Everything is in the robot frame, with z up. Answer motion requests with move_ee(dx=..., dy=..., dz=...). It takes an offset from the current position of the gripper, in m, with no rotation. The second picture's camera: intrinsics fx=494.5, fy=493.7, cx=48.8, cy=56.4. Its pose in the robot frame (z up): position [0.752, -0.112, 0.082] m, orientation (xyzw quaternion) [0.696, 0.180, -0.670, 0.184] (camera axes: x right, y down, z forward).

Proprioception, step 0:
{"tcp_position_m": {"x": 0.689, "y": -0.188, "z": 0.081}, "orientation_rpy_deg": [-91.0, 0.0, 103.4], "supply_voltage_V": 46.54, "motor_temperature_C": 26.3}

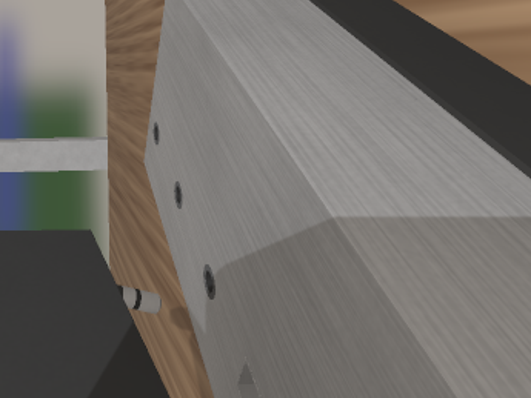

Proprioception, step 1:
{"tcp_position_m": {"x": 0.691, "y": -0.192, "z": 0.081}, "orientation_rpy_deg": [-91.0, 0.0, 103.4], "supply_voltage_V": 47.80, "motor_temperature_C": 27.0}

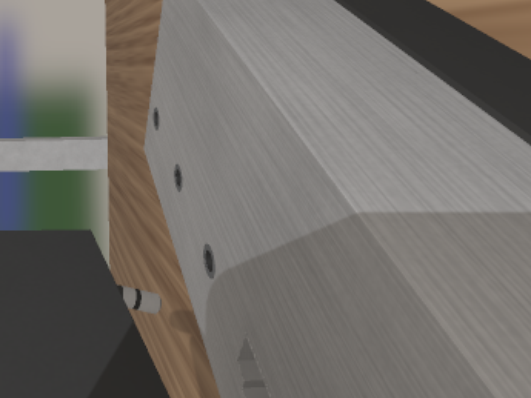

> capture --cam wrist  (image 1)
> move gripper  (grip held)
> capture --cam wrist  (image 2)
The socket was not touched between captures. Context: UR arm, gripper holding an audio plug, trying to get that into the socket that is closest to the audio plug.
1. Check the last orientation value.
[-91.0, 0.0, 103.4]

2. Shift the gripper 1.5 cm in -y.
move_ee(dx=0.000, dy=-0.015, dz=0.000)
